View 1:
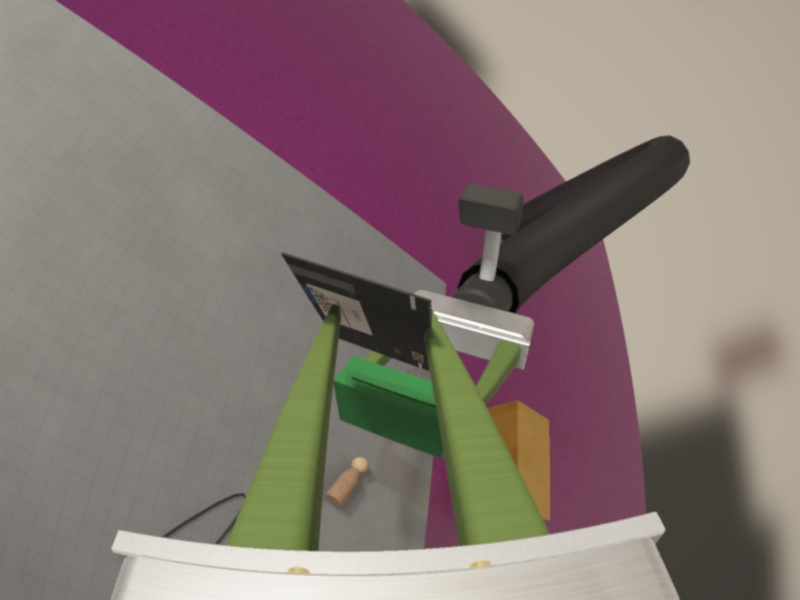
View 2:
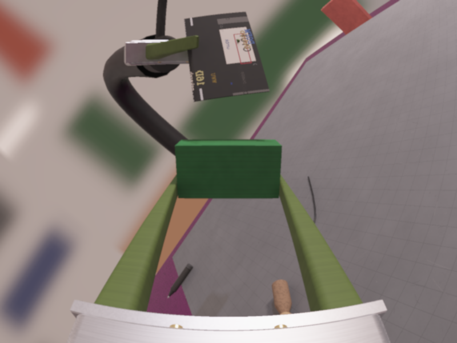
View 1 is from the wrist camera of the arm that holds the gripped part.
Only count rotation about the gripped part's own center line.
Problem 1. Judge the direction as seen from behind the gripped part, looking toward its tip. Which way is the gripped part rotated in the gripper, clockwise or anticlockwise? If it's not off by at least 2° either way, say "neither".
Clockwise

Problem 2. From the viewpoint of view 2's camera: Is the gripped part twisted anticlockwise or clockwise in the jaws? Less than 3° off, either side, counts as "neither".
Anticlockwise

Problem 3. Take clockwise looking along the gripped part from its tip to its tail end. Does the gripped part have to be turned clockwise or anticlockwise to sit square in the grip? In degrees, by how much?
Clockwise, 23.7°
